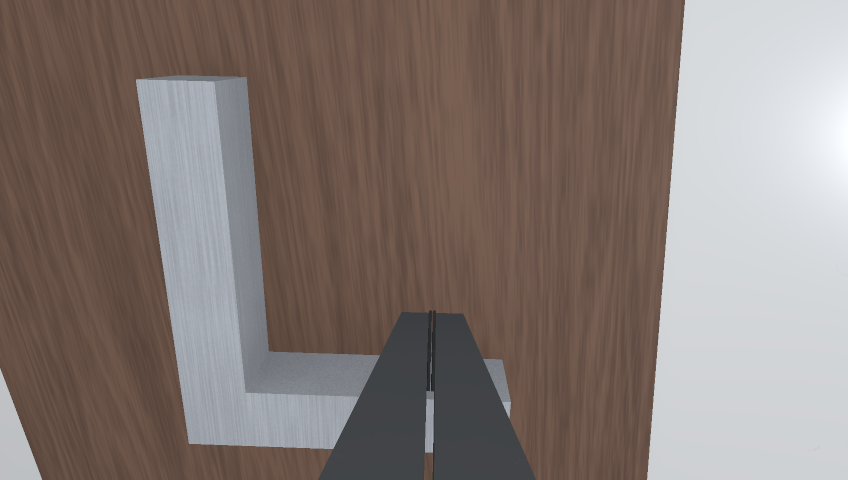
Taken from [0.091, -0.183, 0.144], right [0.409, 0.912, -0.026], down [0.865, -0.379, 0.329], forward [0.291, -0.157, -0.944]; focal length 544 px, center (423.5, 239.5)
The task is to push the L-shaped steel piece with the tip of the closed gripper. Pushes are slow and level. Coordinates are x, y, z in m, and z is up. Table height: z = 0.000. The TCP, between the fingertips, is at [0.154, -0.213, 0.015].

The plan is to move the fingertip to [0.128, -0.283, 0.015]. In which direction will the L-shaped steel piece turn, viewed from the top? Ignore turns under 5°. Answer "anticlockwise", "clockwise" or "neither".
neither

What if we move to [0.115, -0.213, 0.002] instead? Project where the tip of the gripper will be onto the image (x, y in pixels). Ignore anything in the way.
[372, 183]
